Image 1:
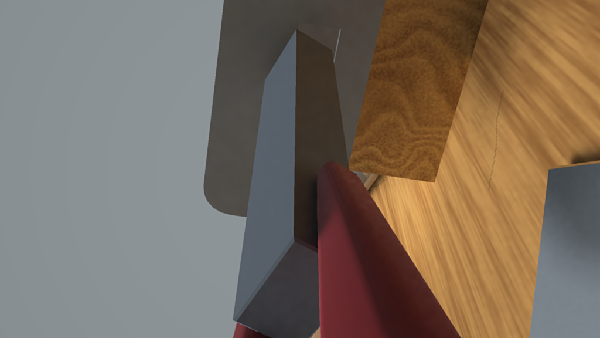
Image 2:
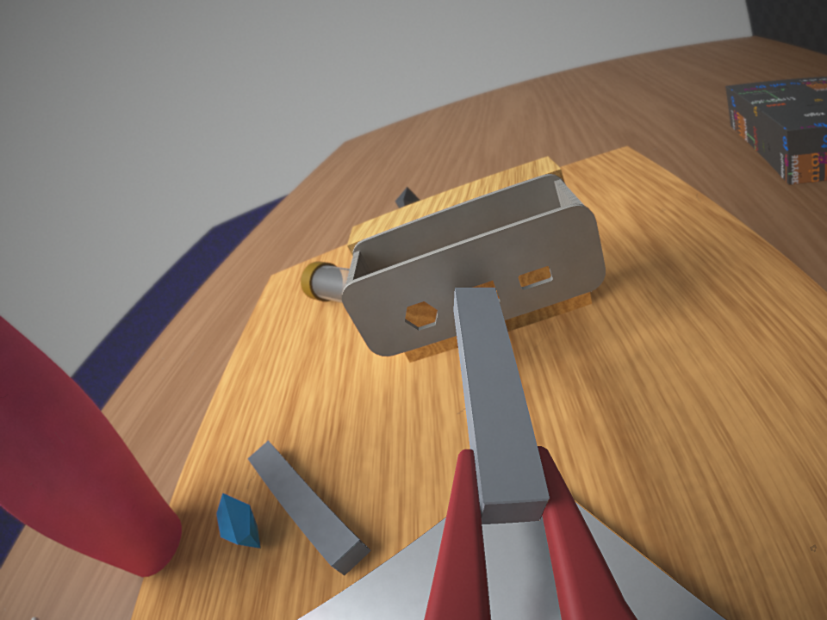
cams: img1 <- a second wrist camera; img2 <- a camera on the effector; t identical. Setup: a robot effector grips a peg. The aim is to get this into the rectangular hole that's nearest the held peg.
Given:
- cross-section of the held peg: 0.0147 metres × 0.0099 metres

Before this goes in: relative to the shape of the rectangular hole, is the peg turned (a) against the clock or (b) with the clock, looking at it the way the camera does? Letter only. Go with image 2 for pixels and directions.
b

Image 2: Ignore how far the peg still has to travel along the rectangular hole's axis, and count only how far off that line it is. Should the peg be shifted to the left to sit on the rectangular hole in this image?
No

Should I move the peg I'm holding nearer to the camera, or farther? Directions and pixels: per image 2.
I should move it farther.

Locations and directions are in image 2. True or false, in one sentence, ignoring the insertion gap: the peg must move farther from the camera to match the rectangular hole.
True, it must move farther from the camera.

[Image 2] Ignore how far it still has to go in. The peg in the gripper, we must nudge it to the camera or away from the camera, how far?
Away from the camera, 3.8 mm.
